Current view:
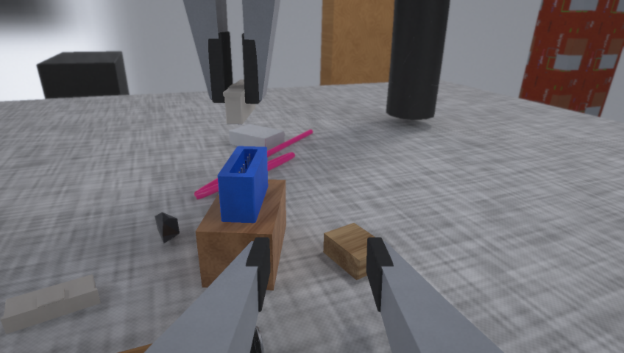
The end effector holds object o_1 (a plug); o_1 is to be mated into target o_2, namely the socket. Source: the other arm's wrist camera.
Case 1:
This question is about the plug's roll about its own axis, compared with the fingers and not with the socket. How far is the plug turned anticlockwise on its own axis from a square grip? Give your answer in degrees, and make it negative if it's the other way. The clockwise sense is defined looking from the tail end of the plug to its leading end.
0

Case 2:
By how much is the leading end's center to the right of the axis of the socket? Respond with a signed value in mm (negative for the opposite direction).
0

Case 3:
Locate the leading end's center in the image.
[242, 115]

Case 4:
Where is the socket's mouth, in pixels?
[244, 160]

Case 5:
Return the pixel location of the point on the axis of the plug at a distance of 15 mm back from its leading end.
[240, 88]

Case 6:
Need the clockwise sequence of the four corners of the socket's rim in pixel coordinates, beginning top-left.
[243, 148], [258, 149], [245, 173], [228, 172]

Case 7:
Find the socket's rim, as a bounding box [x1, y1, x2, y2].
[228, 148, 258, 173]

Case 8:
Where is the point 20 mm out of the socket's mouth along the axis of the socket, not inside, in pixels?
[242, 127]

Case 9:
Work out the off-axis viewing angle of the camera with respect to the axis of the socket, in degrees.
69°

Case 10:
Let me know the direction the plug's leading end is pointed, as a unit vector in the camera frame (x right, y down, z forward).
[-0.02, 0.92, 0.39]

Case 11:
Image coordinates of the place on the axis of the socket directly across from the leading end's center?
[242, 115]

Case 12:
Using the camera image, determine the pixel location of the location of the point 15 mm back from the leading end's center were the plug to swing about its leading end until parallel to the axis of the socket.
[240, 88]

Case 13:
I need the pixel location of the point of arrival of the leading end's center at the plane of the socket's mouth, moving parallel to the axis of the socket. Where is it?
[244, 160]
